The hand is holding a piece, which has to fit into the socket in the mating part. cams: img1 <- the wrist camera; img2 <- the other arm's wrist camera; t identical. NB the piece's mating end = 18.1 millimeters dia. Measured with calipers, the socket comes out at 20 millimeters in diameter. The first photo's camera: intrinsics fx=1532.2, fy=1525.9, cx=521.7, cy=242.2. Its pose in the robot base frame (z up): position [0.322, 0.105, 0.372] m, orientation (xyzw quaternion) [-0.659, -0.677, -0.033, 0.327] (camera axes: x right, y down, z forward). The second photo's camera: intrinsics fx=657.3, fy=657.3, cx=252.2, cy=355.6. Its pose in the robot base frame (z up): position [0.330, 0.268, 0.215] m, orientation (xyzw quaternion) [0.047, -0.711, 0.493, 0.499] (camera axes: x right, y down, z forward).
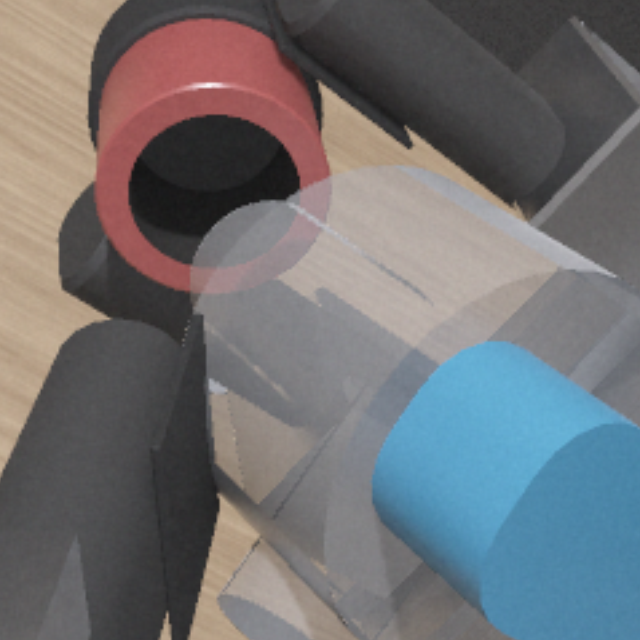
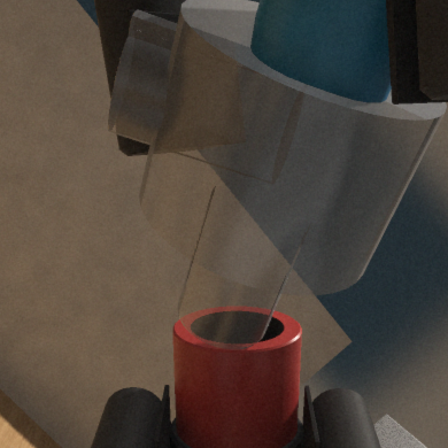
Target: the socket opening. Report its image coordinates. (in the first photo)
(215, 193)
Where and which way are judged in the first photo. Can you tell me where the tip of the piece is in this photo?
(256, 269)
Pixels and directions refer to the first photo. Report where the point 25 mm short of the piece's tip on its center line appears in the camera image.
(366, 356)
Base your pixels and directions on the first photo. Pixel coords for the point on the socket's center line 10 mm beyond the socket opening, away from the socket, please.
(219, 229)
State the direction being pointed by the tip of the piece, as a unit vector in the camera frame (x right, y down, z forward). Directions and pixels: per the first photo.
[-0.59, -0.36, 0.72]
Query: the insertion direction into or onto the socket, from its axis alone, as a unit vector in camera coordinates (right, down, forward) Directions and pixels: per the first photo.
[-0.22, -0.44, 0.87]
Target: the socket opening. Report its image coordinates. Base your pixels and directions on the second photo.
(237, 326)
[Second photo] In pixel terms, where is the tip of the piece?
(220, 320)
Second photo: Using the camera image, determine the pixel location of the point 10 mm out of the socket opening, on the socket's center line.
(237, 280)
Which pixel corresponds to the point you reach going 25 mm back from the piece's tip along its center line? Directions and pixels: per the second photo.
(260, 211)
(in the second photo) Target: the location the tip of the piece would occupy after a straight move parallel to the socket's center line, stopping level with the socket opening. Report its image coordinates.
(221, 341)
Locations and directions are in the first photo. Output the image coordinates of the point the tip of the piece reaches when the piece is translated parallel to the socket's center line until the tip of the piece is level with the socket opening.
(254, 252)
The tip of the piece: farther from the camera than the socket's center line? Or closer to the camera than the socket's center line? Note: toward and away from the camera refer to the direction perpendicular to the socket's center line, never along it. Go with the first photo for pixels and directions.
Farther
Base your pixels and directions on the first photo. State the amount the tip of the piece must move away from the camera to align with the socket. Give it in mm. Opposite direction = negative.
-8.4
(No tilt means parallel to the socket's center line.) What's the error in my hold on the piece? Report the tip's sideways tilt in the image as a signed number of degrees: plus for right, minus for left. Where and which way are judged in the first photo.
-24°
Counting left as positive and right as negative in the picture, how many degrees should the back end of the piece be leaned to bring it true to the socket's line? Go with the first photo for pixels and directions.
24°
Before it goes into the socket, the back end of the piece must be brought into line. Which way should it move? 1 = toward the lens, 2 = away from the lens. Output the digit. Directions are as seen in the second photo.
2
